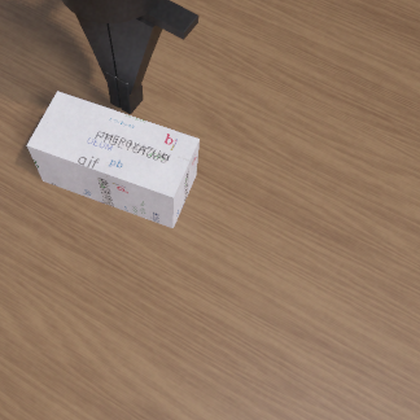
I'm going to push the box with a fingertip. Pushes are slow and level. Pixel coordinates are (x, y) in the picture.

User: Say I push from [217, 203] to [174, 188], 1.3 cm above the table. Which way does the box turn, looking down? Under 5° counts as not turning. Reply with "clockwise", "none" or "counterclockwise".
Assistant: none
